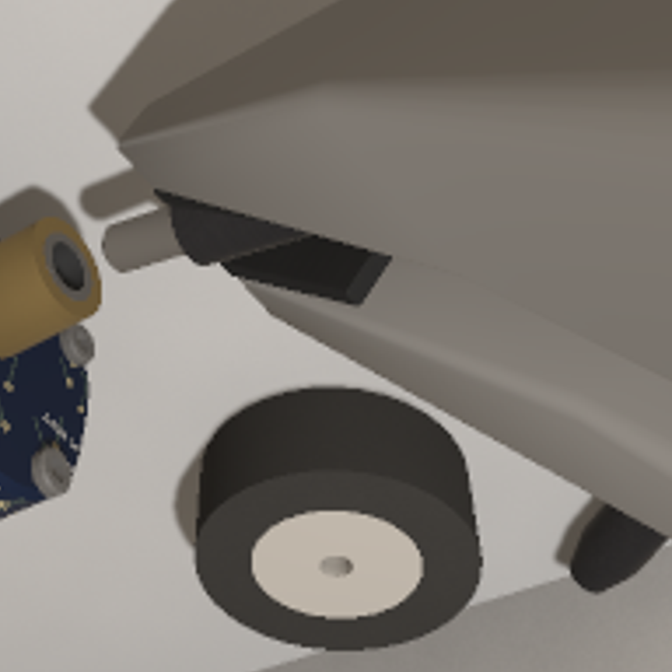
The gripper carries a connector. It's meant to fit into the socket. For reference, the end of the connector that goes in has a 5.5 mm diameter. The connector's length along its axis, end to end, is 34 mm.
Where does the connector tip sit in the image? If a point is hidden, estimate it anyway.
(112, 250)
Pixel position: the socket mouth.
(68, 266)
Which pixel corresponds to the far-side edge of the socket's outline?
(79, 260)
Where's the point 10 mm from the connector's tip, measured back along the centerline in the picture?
(186, 226)
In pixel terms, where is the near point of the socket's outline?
(56, 272)
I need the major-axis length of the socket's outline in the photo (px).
53 px
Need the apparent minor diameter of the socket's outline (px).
26 px
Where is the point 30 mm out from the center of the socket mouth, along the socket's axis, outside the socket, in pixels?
(291, 150)
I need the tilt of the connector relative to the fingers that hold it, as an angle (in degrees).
33 deg
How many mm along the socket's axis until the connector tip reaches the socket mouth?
6.6 mm
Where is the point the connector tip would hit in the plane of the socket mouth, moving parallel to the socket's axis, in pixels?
(66, 274)
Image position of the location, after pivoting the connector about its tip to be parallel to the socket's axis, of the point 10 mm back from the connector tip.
(185, 212)
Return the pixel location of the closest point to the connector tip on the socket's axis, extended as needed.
(113, 242)
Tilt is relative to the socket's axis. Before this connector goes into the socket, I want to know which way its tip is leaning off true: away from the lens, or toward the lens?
Away from the lens
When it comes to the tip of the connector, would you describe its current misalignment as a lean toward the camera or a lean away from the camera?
Away
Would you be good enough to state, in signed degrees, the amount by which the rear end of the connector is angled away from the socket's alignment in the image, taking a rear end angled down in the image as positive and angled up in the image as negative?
+8°
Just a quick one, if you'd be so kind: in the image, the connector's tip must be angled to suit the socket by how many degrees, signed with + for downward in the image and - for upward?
+8°
